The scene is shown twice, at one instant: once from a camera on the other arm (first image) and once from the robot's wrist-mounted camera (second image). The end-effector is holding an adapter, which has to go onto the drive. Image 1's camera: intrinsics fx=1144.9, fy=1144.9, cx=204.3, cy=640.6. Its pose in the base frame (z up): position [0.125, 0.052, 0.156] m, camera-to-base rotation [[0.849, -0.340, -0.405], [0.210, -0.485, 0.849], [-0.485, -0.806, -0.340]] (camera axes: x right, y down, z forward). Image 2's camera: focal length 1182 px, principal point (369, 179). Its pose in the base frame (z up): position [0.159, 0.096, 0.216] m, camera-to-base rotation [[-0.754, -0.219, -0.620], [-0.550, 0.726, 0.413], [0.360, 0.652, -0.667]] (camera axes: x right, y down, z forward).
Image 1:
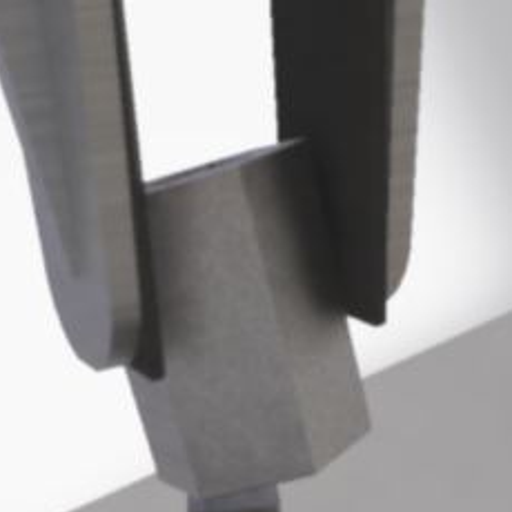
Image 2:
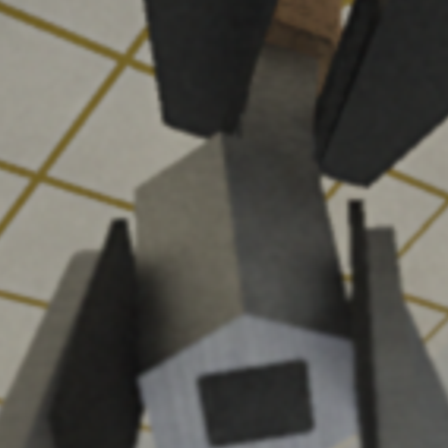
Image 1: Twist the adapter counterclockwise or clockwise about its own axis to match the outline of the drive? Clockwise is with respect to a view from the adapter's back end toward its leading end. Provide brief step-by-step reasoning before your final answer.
Across its leading end, its midline runs from (179, 492) to (345, 423)
Matched to the drive, that would run from (172, 482) to (357, 431)
So it's rolled about 24° counterclockwise
Answer: clockwise

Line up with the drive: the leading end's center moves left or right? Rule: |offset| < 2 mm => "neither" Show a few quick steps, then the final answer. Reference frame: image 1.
Leading end at (264, 457), drive at (232, 492)
Gap along the axis ≈ 4.3 mm
Pushed straight on, it lands at (266, 496)
Its miss has a component of 34.1 px right
Scale that way ≈ 9.71 px/mm
Offset = 34.1 / 9.71 = 3.5 mm
Answer: left

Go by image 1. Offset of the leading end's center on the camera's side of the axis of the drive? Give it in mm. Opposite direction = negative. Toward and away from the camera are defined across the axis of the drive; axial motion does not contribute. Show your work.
Image 1: leading end at (264, 457), drive at (232, 492)
Image 2: leading end at (232, 215), drive at (259, 219)
Let g be the gap along the axis, d the offset away from image 1's camera, and s the offset to the right in image 1
s ≈ 3.5 mm
In image 1 it looks 3.2 mm out along the axis: 0.93 g + 0.36 d - 0.01 s = 3.2
In image 2 it looks -0.1 mm out along the axis: 0.54 g + 0.82 d - 0.19 s = -0.1
Solving: g = 4.3 mm, d = -2.1 mm
Answer: 2.1

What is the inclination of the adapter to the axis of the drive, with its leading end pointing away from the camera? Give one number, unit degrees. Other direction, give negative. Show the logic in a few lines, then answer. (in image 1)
If it were straight, the adapter would be seen about 70° from end-on
It's seen about 73° from end-on
Its back end leans 73 - 70 = 3° farther from the camera, so its leading end points closer to the camera
Answer: -3

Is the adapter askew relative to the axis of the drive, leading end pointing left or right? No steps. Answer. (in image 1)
right
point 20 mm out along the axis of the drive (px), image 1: (215, 296)
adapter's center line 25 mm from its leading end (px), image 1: (194, 201)
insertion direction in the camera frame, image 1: [0.09, 0.87, 0.48]
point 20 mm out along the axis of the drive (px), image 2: (246, 328)
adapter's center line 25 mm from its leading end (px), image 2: (254, 384)
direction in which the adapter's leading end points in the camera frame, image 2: [-0.17, -0.59, 0.79]
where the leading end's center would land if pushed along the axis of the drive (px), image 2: (235, 194)
